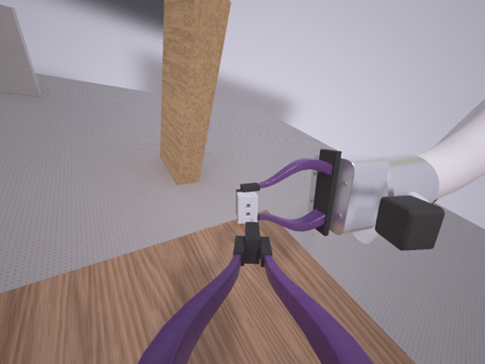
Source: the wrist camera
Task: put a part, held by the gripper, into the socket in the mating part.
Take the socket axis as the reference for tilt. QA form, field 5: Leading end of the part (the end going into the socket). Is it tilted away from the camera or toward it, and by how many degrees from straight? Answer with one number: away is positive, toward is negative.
6.2°
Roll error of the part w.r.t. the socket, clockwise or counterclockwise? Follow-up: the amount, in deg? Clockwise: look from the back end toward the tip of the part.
0.0 deg
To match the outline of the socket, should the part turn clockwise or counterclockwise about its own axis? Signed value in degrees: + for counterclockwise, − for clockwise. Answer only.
0.0
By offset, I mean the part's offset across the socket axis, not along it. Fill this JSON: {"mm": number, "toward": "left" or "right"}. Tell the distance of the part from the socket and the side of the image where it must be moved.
{"mm": 1.6, "toward": "right"}
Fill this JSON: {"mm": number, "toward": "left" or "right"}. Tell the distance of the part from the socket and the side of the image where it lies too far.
{"mm": 1.6, "toward": "left"}
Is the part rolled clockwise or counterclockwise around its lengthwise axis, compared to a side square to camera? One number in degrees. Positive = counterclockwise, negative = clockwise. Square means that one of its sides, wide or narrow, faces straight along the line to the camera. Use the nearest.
-3.0
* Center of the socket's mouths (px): [248, 210]
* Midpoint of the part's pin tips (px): [251, 224]
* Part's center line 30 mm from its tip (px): [252, 247]
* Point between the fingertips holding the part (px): [252, 242]
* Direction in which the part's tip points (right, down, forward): [0.05, -0.26, 0.96]
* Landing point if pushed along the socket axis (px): [247, 212]
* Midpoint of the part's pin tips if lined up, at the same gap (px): [252, 221]
